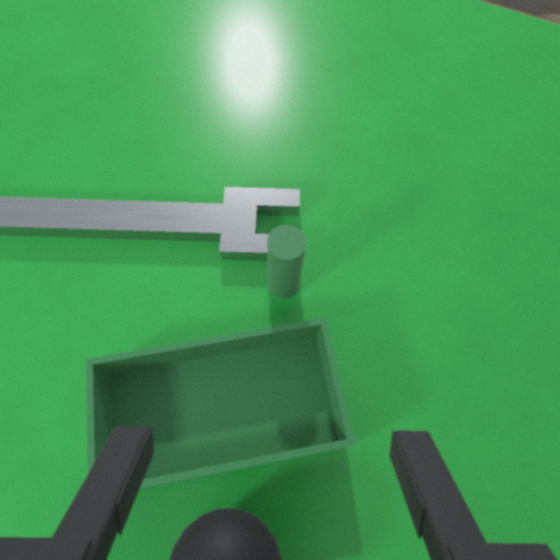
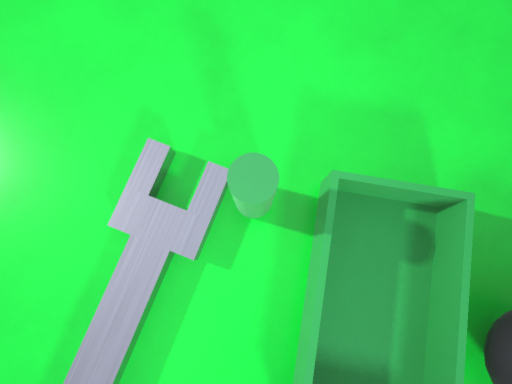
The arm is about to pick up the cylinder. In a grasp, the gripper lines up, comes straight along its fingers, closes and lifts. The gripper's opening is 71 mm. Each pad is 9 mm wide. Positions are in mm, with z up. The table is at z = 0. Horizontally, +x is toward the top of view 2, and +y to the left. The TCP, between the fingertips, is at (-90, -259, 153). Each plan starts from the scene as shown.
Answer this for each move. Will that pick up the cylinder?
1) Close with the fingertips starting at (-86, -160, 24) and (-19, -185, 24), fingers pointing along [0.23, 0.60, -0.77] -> No
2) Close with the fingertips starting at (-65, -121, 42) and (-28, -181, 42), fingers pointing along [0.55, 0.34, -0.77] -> Yes
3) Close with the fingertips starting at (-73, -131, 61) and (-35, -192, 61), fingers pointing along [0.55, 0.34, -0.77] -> No
